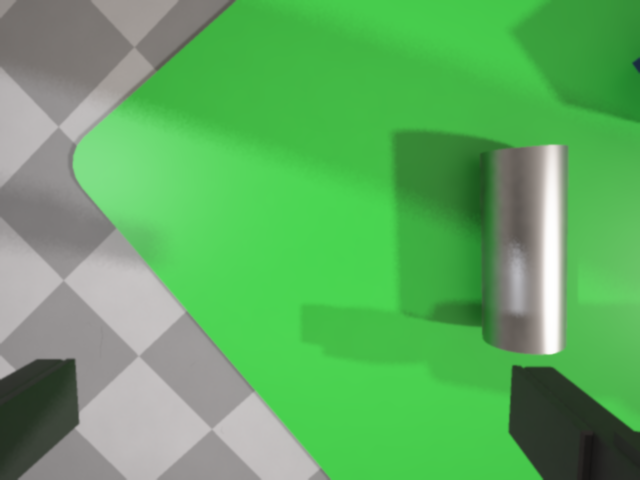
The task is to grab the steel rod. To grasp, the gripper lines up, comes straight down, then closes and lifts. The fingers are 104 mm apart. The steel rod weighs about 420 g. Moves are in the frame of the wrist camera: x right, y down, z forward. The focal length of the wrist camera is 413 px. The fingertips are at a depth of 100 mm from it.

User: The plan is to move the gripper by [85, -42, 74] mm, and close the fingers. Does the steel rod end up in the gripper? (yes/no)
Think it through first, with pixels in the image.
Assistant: Open fingertips: [381, 227] and [632, 229]
Their height above the table: 3 mm
Way in: clear.
The fingers overlap it by 27 mm from their tips.
Width at the pads: 30 mm
Once gripped, the pads press on it head-on.
Weight: about 420 g
Center of mass: [522, 247], 7 mm horizontally from the middle of where it's gripped
The pads can hold that.
Answer: yes

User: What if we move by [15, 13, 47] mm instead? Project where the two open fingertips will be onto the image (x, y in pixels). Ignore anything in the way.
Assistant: [198, 378] and [490, 383]

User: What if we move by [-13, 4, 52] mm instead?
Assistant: [125, 349] and [407, 354]
